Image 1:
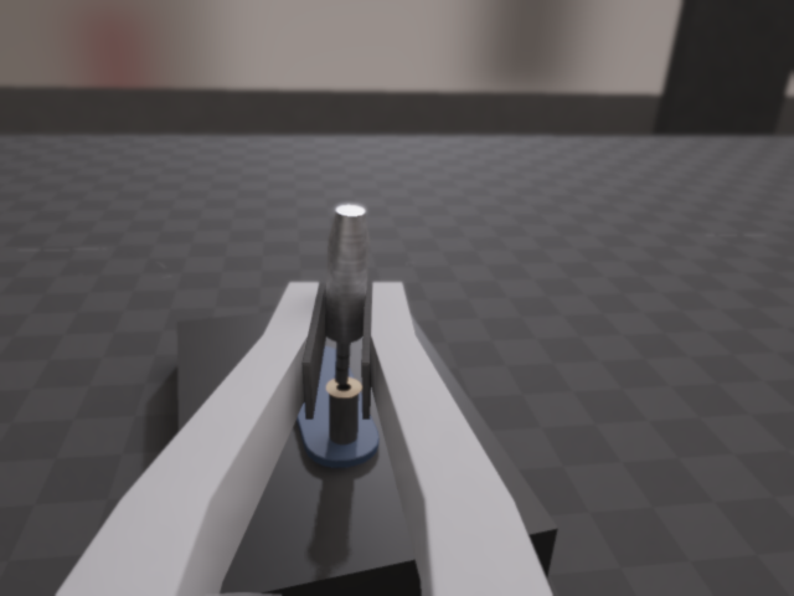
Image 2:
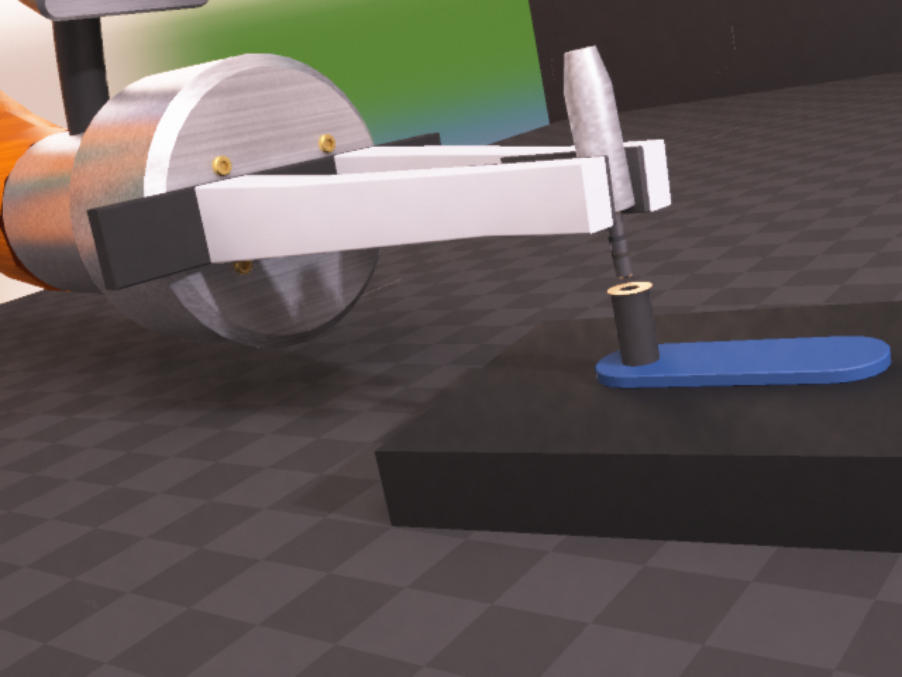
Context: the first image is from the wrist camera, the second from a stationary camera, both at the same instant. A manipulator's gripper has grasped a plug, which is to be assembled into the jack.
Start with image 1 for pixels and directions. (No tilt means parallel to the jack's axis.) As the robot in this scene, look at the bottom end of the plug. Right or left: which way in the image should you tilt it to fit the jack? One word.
right
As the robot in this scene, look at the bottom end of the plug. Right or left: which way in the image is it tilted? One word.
left
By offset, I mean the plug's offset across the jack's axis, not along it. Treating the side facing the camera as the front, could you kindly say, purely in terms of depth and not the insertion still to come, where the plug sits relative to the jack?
In front of it
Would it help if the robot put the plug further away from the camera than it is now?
Yes
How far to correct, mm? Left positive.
-0.6 mm
